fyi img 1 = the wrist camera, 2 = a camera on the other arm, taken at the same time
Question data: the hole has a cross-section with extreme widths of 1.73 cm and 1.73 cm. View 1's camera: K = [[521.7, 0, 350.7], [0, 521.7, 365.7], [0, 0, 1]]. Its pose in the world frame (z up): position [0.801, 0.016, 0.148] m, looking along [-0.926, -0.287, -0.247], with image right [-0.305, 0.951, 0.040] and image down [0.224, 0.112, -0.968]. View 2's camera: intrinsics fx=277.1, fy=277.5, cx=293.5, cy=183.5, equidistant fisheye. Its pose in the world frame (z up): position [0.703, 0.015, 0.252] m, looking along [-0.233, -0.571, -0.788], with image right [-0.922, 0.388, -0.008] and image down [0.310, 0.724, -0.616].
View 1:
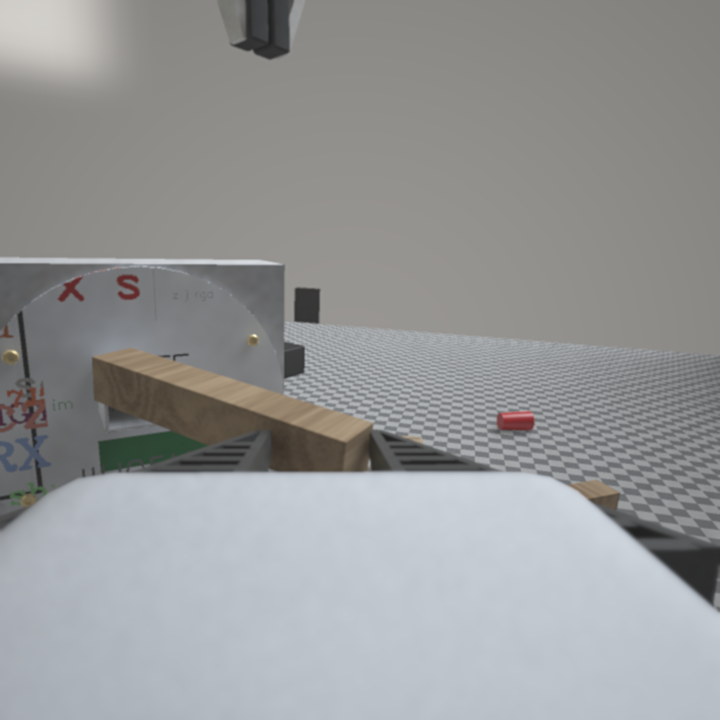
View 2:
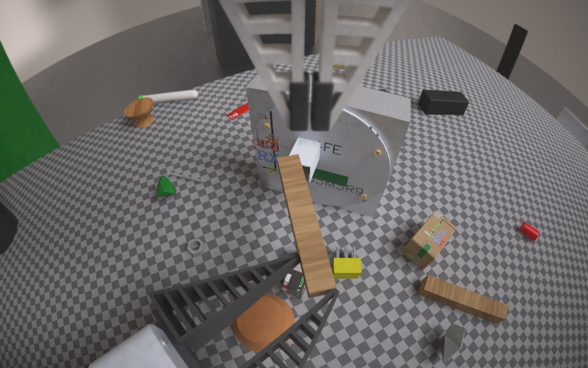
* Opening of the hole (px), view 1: (132, 404)
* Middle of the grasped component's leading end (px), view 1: (113, 373)
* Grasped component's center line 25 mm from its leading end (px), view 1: (162, 390)
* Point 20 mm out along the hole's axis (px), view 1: (141, 421)
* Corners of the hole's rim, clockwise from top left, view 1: (106, 385), (155, 380), (157, 422), (109, 429)
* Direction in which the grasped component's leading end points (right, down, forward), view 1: [-0.87, -0.23, 0.43]
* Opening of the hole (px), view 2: (298, 172)
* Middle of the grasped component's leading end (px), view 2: (288, 162)
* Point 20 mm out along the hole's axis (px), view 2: (290, 190)
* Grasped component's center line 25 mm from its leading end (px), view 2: (295, 189)
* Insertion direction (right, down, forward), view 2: [0.33, -0.74, 0.58]
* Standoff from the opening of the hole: 5 mm
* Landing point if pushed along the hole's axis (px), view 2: (290, 158)
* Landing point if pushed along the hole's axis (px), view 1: (111, 370)
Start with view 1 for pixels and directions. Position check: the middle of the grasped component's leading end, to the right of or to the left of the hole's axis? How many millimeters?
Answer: 1 mm left
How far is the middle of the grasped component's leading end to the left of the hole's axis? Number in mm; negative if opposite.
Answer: 1
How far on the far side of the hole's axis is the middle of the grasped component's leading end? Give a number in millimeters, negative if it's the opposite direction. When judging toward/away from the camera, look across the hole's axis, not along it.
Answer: -16
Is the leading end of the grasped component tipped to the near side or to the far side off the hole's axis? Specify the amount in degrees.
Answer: 17° to the near side
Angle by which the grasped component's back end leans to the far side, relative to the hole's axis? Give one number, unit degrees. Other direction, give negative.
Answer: 17
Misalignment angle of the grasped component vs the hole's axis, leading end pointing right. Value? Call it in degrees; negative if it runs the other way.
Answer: -28
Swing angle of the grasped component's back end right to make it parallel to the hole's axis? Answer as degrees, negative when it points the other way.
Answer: -28
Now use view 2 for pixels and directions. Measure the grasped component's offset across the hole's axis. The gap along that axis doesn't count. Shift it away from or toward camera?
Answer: Away
